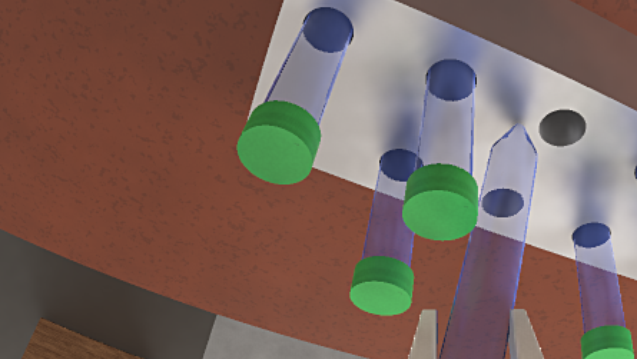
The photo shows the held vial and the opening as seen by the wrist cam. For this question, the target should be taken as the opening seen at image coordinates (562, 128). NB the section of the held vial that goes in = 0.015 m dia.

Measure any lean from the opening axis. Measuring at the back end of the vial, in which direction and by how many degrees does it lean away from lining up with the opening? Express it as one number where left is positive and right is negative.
+9°
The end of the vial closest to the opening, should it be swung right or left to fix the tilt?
It should be swung left.
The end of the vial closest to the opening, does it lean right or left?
It leans right.
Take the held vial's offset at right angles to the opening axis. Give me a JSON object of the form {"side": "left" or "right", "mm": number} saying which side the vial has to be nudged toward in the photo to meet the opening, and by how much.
{"side": "right", "mm": 14.3}
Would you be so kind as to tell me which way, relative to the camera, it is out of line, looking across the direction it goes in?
Toward the camera
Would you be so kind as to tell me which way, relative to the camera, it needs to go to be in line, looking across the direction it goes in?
Away from the camera
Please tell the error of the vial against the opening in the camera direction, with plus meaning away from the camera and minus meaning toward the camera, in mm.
-3.6 mm
